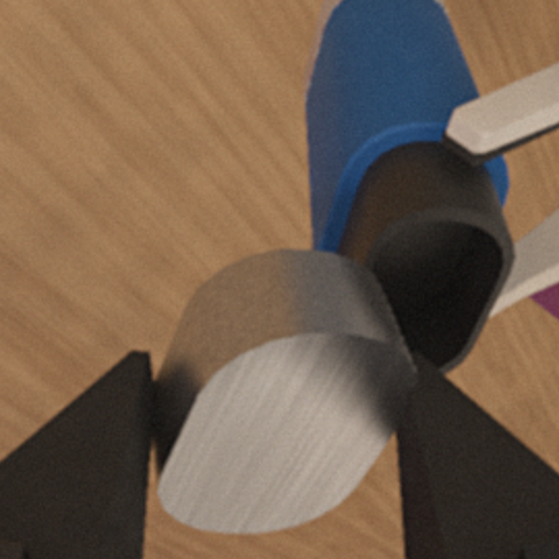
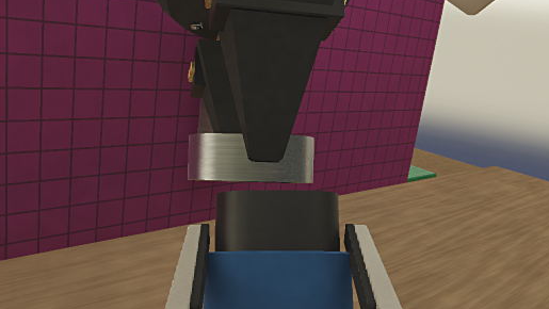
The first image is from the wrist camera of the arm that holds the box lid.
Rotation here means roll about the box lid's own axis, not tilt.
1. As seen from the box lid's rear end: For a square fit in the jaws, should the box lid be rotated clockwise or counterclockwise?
Counterclockwise
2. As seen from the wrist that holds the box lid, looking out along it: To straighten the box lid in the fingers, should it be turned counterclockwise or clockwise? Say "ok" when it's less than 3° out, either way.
Counterclockwise
